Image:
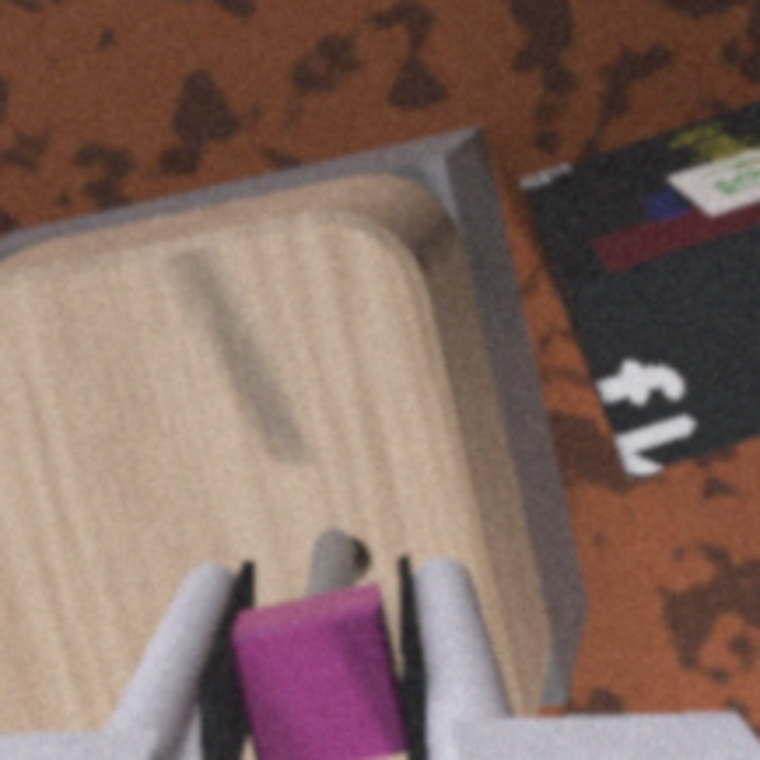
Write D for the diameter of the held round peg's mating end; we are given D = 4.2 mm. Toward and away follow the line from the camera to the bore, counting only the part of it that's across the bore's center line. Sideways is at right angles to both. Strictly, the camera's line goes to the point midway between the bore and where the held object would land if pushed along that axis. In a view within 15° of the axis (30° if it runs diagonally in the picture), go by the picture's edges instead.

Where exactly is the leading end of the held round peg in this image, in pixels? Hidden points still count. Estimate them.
(334, 549)
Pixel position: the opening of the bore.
(345, 560)
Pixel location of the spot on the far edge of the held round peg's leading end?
(324, 567)
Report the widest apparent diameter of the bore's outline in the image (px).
51 px
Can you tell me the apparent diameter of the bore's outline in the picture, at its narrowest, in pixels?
47 px
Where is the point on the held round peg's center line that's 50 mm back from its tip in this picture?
(322, 670)
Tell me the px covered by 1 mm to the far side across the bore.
8.9
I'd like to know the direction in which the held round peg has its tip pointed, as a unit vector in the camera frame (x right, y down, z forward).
[-0.03, -0.06, 1.00]
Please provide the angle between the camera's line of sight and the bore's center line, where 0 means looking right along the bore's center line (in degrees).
23.2 deg
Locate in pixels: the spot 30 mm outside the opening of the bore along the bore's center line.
(278, 678)
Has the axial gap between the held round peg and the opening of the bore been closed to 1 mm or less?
No
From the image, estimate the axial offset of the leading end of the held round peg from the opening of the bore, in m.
0.0055 m
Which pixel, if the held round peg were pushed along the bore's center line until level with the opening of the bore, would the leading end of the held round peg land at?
(344, 531)
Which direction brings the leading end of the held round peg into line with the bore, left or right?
Right
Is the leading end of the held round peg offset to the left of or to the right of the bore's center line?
Left
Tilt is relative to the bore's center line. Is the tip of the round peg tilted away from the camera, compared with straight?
Yes
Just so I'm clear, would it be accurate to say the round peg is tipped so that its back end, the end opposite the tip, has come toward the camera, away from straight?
Yes
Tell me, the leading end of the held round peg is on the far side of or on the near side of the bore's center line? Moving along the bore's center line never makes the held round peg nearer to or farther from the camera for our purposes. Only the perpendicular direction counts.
Near side
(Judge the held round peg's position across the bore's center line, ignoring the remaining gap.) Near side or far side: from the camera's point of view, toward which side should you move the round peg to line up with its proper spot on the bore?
Far side
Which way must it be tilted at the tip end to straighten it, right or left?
right
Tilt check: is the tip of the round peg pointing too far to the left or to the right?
left
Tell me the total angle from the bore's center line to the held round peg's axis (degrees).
14.5 deg
